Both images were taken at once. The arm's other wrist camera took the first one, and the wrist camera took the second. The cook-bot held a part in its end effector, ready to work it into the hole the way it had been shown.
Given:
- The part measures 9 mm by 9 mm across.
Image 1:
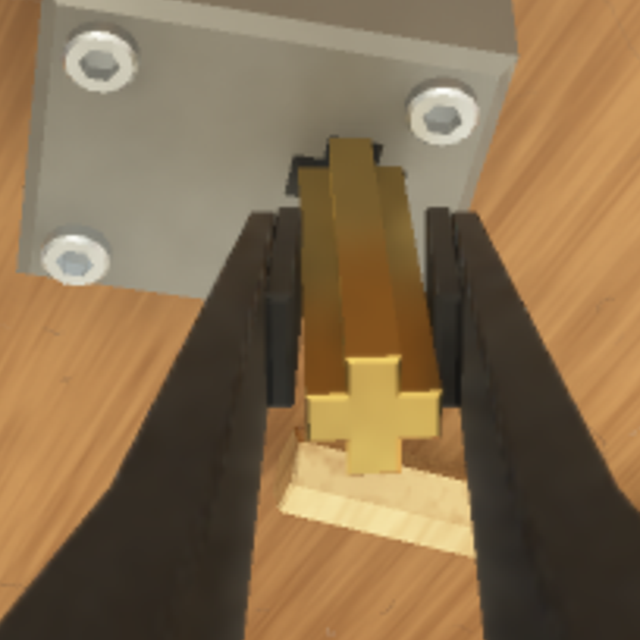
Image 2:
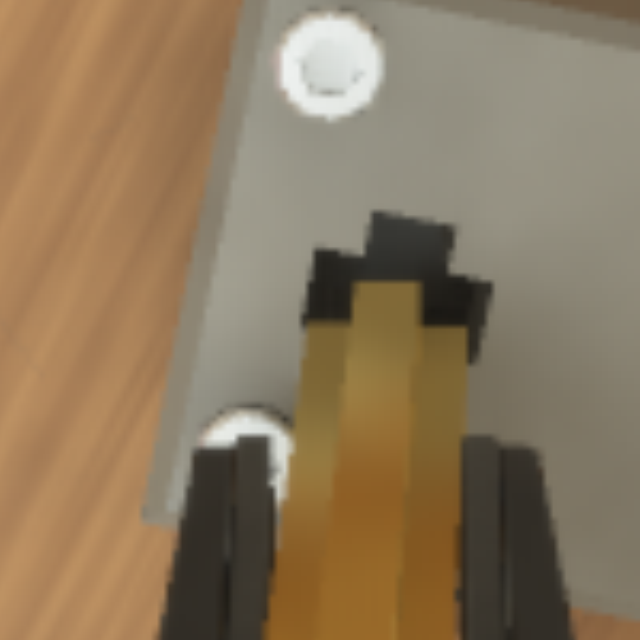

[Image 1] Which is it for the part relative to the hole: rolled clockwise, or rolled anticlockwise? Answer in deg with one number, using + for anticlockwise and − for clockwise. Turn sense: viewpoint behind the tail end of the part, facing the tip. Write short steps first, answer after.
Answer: Across its tip, its midline runs from (298, 186) to (401, 183)
Matched to the hole, that would run from (299, 176) to (400, 192)
So it's rolled about 11° anticlockwise
=> 11

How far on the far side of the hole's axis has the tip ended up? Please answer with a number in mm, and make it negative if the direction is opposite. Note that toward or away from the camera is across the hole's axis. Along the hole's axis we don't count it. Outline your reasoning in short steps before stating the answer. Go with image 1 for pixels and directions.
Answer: Tip at (350, 184), hole at (345, 183)
Gap along the axis ≈ 2.5 mm
Pushed straight in, it lands at (350, 166)
Its miss has a component of 17.4 px nearer to the camera
Scale that way ≈ 8.52 px/mm
Offset = 17.4 / 8.52 = 2.0 mm
=> -2.0

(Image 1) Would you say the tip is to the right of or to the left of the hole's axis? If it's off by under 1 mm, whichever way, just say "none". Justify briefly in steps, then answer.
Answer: Tip at (350, 184), hole at (345, 183)
Gap along the axis ≈ 2.5 mm
Pushed straight in, it lands at (350, 166)
Its miss has a component of 5.0 px to the right
Scale that way ≈ 11.22 px/mm
Offset = 5.0 / 11.22 = 0.4 mm
=> none

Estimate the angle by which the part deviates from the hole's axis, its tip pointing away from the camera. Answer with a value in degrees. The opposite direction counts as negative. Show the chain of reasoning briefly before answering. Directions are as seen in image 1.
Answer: Tip at (350, 184)
30 mm back along its center line: (367, 355)
If it were straight, that would be at (347, 451)
The difference has a component of 81.5 px nearer to the camera
At about 9.27 px/mm, that's 81.5 / 9.27 = 8.8 mm
Its tail end leans asin(8.8 / 30) = 17° that way, so its tip points further from the camera
=> 17

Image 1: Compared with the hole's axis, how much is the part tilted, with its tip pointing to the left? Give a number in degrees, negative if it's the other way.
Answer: 3

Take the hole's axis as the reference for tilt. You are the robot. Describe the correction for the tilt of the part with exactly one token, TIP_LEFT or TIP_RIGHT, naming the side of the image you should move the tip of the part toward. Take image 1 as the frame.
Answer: TIP_RIGHT
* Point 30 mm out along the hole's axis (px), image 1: (342, 443)
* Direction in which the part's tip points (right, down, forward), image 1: [-0.05, -0.39, 0.92]
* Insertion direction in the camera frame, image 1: [0.00, -0.64, 0.77]
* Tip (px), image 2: (388, 350)
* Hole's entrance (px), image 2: (396, 305)
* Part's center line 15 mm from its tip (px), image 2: (375, 492)
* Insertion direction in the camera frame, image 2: [0.00, -0.21, 0.98]
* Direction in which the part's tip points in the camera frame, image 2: [0.05, -0.49, 0.87]
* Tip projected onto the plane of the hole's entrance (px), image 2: (387, 340)

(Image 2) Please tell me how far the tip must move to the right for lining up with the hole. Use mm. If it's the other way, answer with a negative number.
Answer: 0.5

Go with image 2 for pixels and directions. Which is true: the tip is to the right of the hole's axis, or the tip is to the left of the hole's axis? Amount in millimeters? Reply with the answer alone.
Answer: 0.5 mm left
